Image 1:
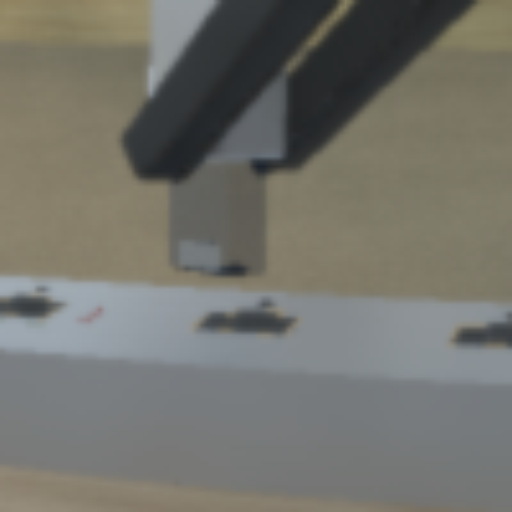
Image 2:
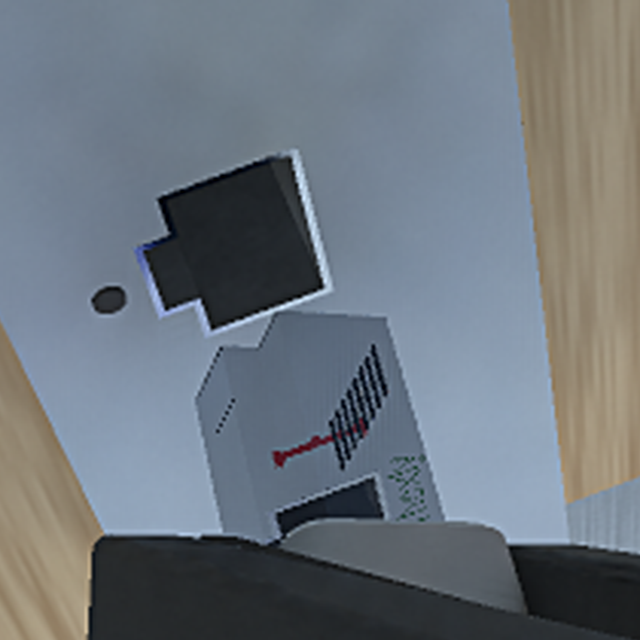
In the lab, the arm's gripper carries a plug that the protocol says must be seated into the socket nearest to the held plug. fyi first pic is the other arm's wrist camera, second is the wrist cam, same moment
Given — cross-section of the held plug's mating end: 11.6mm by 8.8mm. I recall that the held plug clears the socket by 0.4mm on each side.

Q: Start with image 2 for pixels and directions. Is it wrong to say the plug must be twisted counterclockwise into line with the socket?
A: No

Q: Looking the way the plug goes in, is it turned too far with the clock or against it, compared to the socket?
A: With it

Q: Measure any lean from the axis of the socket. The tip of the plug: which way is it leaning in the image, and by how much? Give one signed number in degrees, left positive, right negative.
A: -7°

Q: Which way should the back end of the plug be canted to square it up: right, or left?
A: It should be canted right.

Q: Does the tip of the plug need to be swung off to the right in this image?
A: No.

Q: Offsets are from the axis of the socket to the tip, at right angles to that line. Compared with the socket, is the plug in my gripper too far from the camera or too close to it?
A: It's too far from the camera.

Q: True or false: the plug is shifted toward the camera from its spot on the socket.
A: False

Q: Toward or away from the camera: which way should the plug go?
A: Toward the camera
